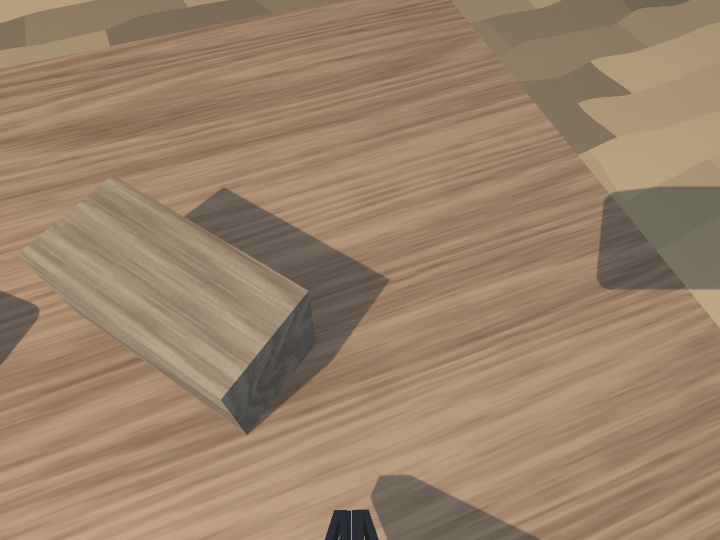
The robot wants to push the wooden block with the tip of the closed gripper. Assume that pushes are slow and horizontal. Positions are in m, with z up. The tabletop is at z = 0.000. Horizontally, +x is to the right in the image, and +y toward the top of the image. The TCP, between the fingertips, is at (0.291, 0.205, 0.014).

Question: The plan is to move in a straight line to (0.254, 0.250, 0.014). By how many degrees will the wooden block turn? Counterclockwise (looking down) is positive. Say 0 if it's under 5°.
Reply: 0
